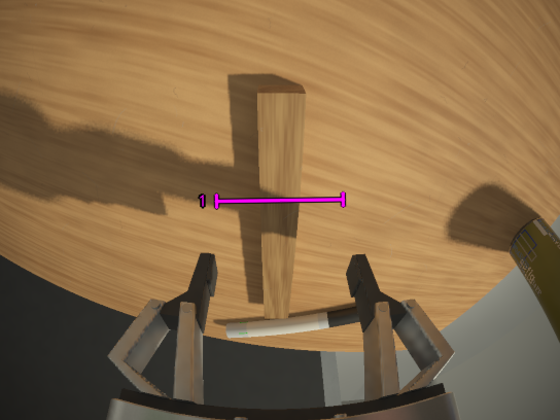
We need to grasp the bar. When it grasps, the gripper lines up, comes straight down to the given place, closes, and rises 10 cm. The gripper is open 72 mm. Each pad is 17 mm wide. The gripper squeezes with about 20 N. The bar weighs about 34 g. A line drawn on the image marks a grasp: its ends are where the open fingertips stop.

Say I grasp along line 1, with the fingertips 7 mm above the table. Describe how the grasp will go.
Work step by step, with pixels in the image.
Open fingertips: (216, 201) and (343, 199)
Way in: clear.
The fingers overlap it by 7 mm from their tips.
Width at the pads: 20 mm
Once gripped, the pads press on it head-on.
Weight: about 34 g
Center of mass: (278, 239), 32 mm horizontally from the middle of where it's gripped
The pads can hold that.
Answer: It's held firmly, and lifts cleanly.
